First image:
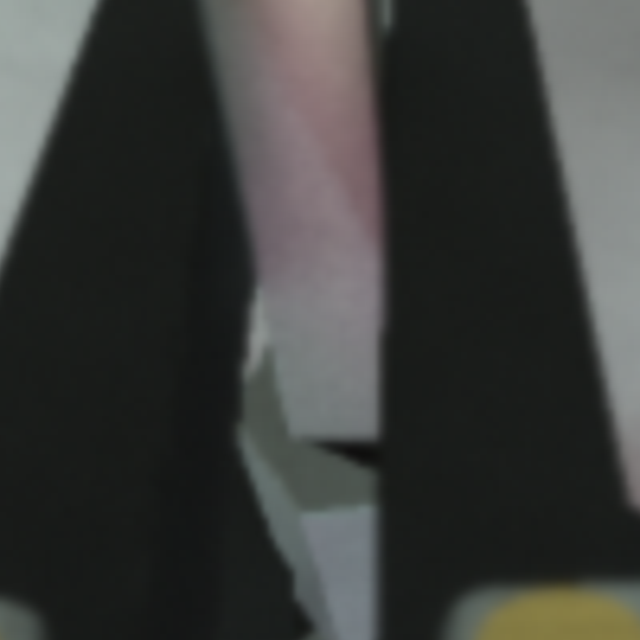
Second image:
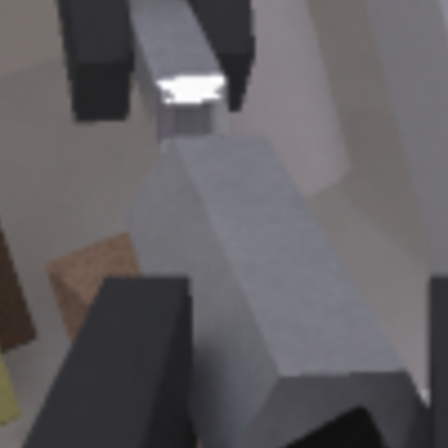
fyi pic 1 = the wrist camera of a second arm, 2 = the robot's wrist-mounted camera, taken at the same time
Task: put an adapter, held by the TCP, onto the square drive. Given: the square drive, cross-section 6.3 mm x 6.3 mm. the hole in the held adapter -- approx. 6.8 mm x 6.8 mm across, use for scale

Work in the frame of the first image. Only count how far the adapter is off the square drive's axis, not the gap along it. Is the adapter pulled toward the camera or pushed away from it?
pushed
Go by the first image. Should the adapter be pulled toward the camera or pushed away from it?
pulled
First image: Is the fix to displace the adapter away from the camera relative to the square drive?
No
